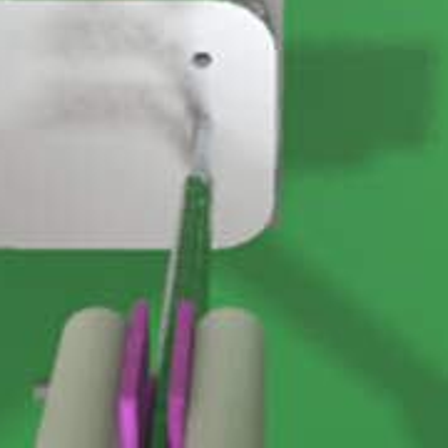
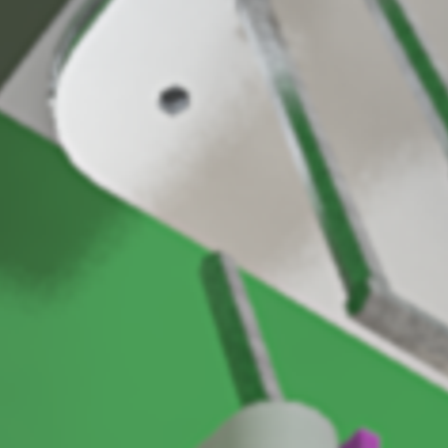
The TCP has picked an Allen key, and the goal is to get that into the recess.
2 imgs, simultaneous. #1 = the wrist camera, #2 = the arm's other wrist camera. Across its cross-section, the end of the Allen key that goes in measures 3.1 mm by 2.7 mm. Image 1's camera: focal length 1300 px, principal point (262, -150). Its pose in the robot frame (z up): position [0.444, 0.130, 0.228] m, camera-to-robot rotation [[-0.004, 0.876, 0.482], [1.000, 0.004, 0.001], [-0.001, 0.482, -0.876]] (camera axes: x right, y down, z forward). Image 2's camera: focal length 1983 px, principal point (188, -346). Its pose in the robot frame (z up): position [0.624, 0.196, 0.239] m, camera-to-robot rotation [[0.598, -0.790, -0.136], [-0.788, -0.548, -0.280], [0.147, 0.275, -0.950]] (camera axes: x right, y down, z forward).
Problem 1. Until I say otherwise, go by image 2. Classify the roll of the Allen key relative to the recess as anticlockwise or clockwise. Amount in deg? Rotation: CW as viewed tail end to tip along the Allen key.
Hard to tell from this view: somewhere between 9 degrees clockwise and 21 degrees anticlockwise. A closer look or another angle would help.
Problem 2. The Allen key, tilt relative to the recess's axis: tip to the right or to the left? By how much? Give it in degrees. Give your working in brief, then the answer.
Tip at (216, 265)
10 mm back along its center line: (241, 341)
If it were straight, that would be at (236, 339)
The difference has a component of 3.6 px to the right
At about 13.05 px/mm, that's 3.6 / 13.05 = 0.3 mm
Its tail end leans asin(0.3 / 10) = 2° that way, so its tip points to the left
Answer: 2 degrees left
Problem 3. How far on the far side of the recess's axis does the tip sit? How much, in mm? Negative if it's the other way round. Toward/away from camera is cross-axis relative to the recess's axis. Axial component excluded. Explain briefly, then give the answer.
Image 2: tip at (216, 265), recess at (173, 100)
Image 1: tip at (193, 182), recess at (202, 59)
Let g be the gap along the axis, d the offset away from image 2's camera, and s the offset to the right in image 2
s ≈ -0.4 mm
In image 2 it looks 13.5 mm out along the axis: 0.5 g + 0.87 d = 13.5
In image 1 it looks 16.0 mm out along the axis: 0.62 g - 0.45 d + 0.65 s = 16.0
Solving: g = 26.5 mm, d = 0.3 mm
Answer: 0.3
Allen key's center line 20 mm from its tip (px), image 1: (177, 302)
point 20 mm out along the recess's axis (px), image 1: (195, 151)
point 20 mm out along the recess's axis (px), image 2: (207, 215)
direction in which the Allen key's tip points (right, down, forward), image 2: [-0.18, -0.30, 0.94]
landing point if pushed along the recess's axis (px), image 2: (170, 104)
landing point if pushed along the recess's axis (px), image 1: (201, 57)
